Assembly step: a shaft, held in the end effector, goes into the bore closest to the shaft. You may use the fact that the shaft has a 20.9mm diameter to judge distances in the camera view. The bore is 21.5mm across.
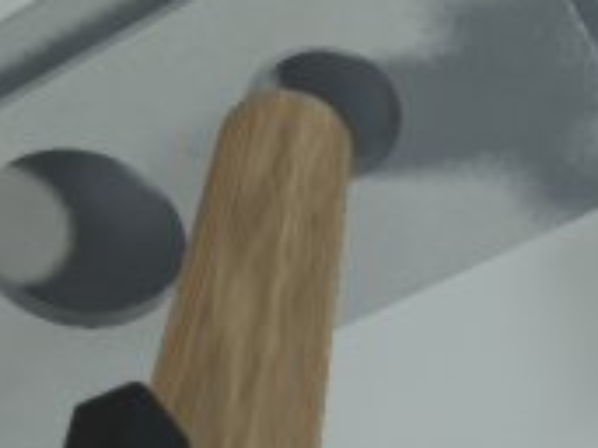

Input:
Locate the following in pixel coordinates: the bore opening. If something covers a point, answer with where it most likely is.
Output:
(321, 117)
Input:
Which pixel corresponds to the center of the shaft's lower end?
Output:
(284, 147)
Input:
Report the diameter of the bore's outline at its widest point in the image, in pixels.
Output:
135
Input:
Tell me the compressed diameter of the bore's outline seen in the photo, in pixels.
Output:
118
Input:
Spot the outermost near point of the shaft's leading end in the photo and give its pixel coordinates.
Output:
(290, 93)
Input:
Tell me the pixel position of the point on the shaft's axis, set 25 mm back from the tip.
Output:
(268, 232)
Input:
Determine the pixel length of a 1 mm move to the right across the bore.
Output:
6.3
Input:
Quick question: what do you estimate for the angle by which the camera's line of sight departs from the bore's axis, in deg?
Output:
29
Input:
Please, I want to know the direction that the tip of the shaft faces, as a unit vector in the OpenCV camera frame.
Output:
[0.03, -0.53, 0.84]
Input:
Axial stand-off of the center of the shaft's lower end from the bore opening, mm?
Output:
6.6 mm
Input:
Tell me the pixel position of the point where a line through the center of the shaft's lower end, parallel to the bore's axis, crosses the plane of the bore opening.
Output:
(287, 126)
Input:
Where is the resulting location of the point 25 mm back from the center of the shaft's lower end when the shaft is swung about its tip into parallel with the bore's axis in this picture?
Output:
(272, 237)
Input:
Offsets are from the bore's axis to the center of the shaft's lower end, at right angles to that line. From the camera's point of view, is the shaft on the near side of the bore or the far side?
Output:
The far side.
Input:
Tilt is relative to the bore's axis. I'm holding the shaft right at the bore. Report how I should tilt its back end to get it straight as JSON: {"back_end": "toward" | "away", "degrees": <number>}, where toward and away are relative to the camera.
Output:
{"back_end": "away", "degrees": 2}
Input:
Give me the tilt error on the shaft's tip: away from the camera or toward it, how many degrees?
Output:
Away from the camera, 2°
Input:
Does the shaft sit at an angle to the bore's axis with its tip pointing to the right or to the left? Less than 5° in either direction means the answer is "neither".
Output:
neither
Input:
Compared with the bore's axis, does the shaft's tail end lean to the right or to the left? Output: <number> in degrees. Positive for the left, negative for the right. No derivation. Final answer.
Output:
1
